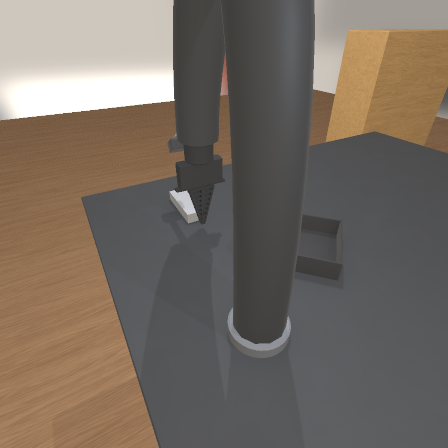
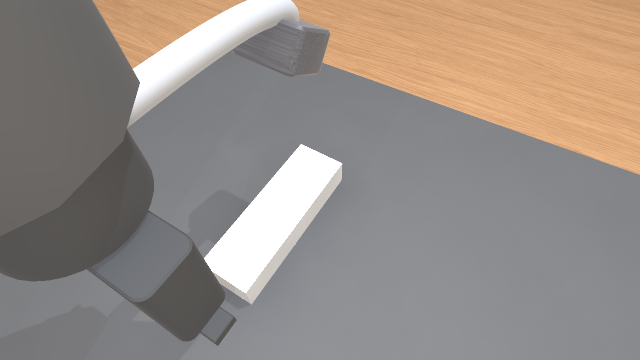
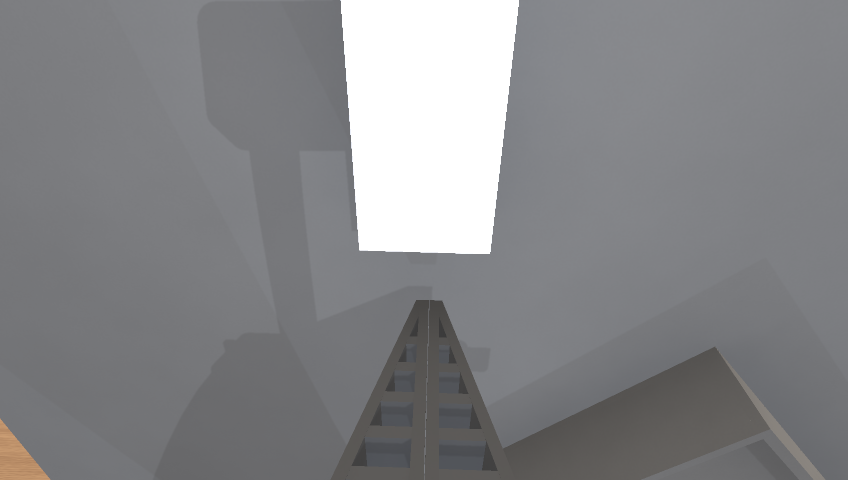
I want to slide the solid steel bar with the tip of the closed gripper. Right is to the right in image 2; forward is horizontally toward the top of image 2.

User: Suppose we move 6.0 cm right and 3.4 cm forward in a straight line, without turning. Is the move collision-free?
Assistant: No.
